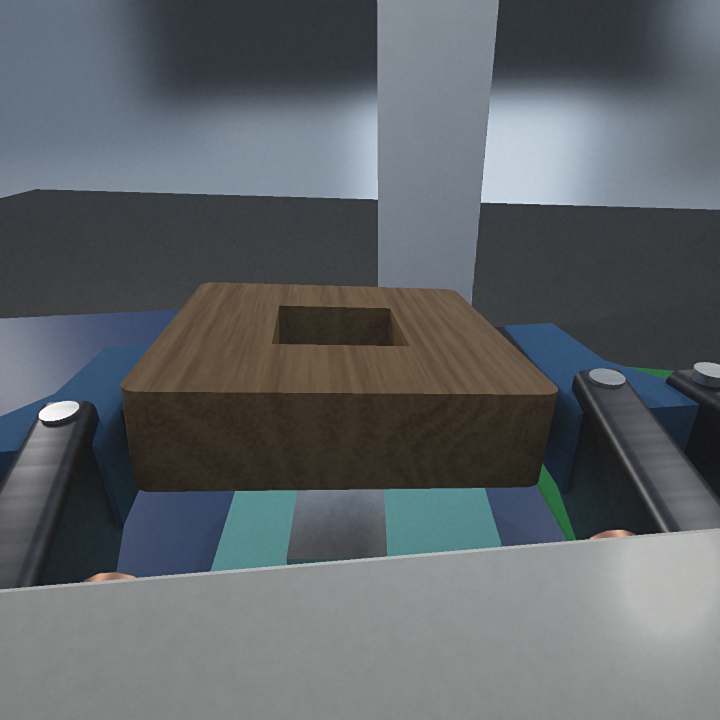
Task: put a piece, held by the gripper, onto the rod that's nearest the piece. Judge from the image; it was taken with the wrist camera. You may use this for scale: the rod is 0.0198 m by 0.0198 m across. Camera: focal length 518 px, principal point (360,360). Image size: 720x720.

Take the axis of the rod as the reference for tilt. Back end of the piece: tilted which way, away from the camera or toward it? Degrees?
Away from the camera, 7.0°
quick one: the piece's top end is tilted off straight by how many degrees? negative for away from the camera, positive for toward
-7.0°
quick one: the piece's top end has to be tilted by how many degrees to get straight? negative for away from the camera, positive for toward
+7.0°
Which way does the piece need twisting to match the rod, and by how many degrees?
Clockwise, 5.5°
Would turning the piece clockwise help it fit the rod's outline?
Yes.
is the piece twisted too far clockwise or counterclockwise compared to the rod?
counterclockwise
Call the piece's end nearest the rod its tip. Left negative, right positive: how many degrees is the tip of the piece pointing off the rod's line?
-4.6°
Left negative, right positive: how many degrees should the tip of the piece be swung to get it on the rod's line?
4.6°
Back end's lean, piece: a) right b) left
a
